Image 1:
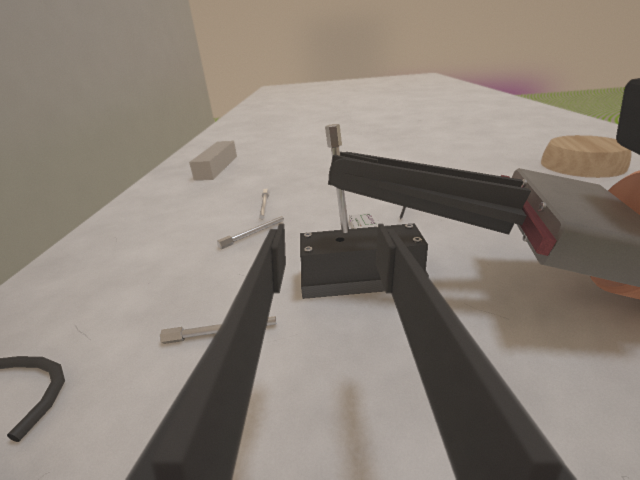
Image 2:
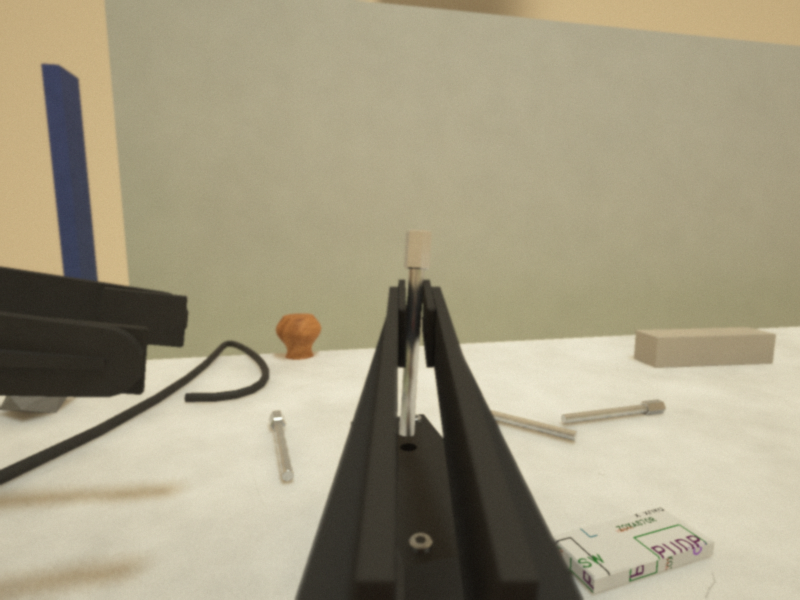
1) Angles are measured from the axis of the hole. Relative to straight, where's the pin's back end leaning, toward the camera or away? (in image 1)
It's leaning away from the camera.
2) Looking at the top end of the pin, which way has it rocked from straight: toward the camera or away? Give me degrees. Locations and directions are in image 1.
Away from the camera, 4°
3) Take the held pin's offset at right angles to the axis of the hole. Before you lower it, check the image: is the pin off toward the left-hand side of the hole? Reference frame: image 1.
No
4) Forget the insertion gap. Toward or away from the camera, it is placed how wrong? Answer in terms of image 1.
Too much toward the camera
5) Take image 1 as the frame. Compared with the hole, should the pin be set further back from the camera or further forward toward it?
Further back
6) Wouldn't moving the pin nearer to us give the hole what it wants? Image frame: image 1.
No
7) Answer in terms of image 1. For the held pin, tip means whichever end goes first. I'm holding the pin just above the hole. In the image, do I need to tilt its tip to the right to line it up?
No
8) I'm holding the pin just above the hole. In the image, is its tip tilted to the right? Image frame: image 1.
Yes
